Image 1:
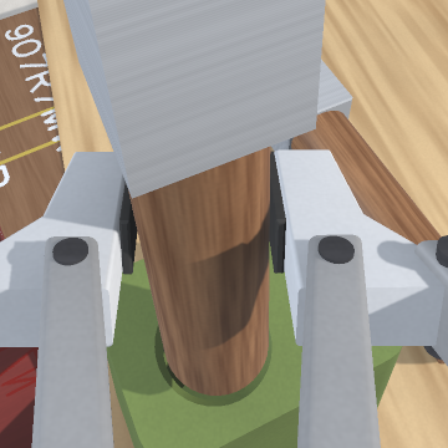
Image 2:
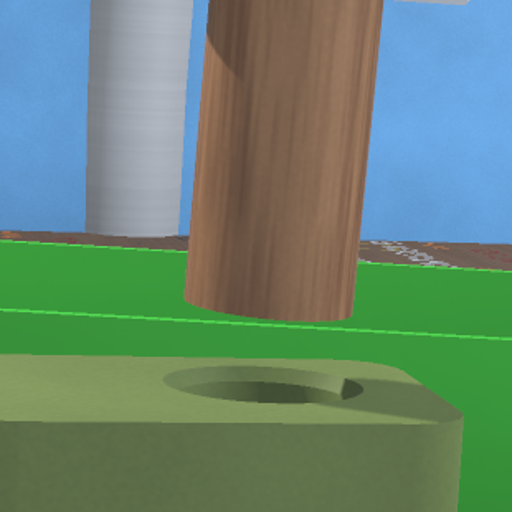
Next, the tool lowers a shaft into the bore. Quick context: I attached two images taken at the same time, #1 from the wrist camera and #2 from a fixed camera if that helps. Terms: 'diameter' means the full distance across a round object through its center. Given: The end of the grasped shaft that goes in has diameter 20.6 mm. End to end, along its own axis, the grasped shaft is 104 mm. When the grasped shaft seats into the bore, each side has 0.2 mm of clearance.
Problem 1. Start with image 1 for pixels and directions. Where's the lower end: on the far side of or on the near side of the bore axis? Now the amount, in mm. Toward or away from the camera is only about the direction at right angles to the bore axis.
near side, 3.2 mm
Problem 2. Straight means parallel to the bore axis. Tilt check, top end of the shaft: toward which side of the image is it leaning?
Left
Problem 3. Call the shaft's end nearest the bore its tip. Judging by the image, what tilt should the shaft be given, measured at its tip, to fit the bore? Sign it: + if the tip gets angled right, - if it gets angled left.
-2°
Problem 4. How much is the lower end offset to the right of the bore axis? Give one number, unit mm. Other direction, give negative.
0.6
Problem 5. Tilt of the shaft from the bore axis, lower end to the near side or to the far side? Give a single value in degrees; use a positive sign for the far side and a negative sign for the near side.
0
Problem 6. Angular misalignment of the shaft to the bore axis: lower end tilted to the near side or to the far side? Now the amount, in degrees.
0 deg
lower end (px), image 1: [215, 338]
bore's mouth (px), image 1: [213, 342]
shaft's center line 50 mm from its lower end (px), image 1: [200, 194]
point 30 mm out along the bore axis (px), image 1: [212, 271]
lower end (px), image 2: [268, 305]
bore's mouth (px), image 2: [263, 383]
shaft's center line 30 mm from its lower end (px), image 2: [291, 58]
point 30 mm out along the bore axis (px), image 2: [275, 136]
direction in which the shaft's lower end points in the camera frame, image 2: [-0.11, 0.97, 0.21]
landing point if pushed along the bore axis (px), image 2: [264, 379]
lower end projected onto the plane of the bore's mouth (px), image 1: [216, 358]
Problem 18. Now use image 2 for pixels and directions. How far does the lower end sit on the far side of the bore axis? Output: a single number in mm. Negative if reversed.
3.2
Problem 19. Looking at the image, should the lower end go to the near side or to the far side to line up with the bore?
near side
